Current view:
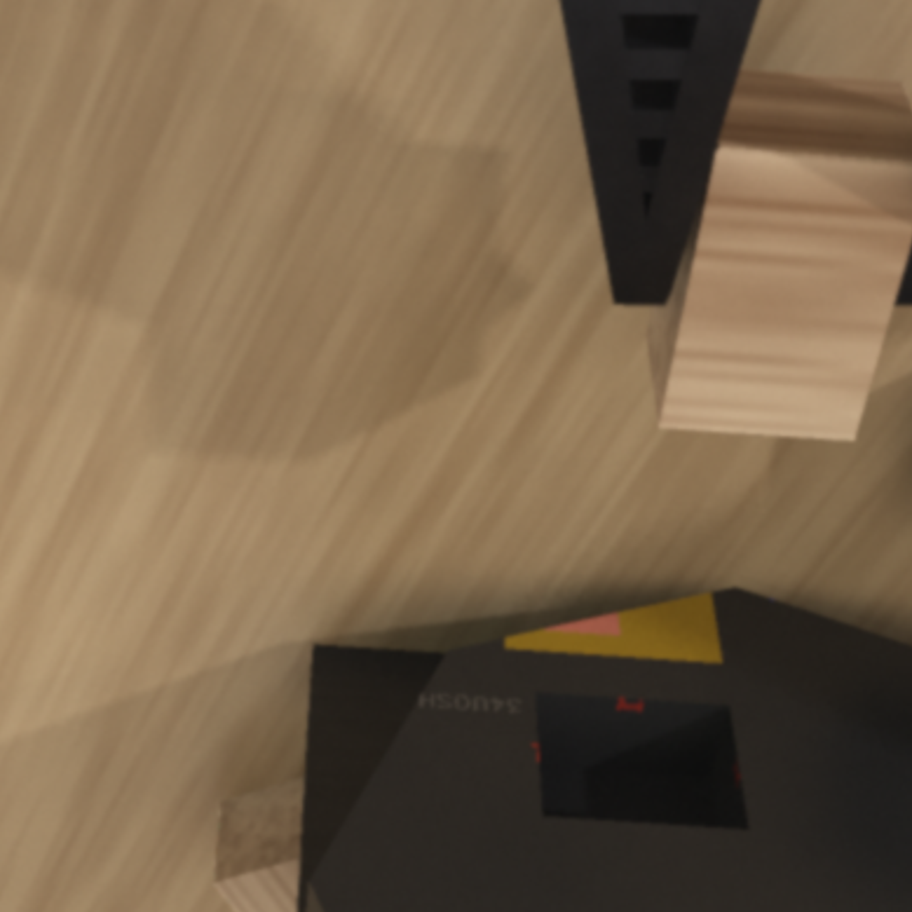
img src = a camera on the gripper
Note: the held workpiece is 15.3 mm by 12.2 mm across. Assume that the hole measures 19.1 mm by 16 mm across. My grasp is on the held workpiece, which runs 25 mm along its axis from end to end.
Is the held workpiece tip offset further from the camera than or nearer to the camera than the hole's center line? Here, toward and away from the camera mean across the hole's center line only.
Nearer
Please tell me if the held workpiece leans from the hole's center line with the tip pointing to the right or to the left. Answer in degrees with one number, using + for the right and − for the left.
0
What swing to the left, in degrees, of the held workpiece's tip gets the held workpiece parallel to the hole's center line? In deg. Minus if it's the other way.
0
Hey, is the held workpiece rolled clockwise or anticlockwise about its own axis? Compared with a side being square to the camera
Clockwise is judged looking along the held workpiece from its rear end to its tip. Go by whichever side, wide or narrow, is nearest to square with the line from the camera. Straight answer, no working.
Anticlockwise
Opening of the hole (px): (639, 759)
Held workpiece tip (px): (746, 389)
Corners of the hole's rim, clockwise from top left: (535, 692), (729, 705), (749, 829), (542, 816)
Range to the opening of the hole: 19.5 cm
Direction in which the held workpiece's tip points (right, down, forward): [-0.08, 0.74, 0.67]
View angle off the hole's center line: 44 degrees
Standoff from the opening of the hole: 0.0444 m
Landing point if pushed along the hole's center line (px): (651, 767)
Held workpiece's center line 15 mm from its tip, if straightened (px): (787, 227)
